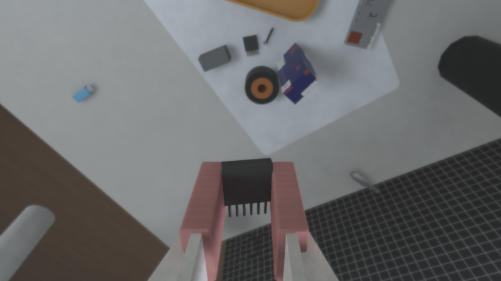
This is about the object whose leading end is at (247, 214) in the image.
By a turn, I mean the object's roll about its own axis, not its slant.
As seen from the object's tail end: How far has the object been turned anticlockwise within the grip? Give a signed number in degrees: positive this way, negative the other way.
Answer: +9
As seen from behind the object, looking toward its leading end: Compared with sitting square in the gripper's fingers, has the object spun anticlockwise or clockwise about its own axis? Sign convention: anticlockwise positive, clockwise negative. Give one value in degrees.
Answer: +9
